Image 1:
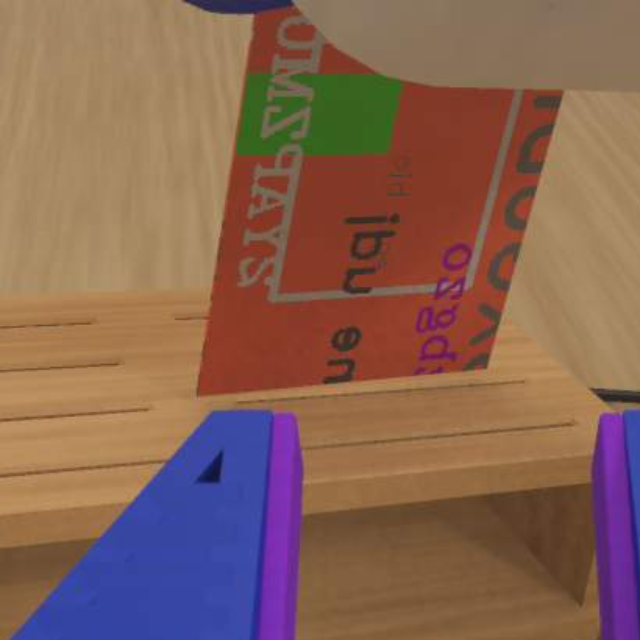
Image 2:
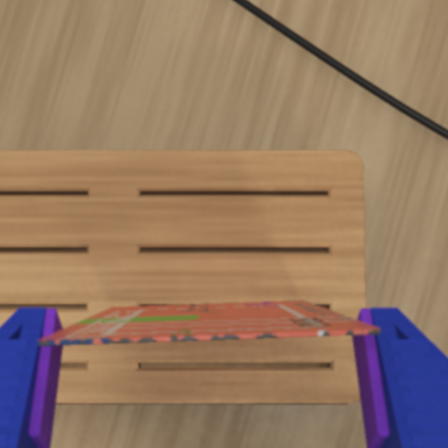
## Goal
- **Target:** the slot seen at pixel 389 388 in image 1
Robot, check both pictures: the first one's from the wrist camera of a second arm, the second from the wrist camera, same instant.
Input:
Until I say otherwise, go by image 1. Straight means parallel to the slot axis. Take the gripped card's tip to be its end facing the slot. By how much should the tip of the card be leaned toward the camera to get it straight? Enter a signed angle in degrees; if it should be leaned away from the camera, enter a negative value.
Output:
7°
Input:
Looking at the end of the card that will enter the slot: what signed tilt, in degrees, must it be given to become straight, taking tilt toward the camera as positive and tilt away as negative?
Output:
7°
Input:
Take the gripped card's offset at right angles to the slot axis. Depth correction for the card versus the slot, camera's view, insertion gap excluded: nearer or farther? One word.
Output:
farther
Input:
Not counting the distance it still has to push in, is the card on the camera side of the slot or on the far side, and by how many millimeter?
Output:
On the camera side, 3.3 mm.
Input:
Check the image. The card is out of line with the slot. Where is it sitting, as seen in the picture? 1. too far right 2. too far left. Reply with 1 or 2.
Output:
2
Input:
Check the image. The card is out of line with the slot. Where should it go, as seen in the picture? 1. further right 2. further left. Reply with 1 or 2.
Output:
1
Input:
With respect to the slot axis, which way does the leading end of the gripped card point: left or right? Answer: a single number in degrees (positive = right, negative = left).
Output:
-4
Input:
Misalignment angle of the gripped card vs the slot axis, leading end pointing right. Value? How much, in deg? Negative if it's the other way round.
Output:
-4
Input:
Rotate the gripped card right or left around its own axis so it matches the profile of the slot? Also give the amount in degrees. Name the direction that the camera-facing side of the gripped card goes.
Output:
left, 2°
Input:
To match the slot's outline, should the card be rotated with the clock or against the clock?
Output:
with
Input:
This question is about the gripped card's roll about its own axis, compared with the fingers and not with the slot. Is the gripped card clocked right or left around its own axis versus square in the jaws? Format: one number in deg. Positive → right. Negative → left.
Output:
+2
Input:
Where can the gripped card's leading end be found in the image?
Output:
x=348, y=381
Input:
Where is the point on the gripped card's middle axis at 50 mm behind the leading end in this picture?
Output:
x=407, y=108
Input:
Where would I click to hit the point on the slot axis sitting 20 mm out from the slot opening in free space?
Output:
x=405, y=280
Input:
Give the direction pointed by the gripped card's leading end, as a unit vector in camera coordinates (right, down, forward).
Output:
[-0.21, 0.81, 0.55]
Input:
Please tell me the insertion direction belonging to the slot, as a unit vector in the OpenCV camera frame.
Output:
[-0.15, 0.88, 0.44]
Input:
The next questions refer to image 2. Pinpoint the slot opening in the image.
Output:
x=234, y=306
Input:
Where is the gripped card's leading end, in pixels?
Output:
x=207, y=305
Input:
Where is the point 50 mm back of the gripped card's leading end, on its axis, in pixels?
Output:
x=208, y=319
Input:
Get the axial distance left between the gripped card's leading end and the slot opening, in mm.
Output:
1.8 mm
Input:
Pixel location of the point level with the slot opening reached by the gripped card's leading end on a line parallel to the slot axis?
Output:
x=207, y=305
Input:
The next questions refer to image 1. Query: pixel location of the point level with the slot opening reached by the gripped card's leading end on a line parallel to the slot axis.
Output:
x=346, y=391
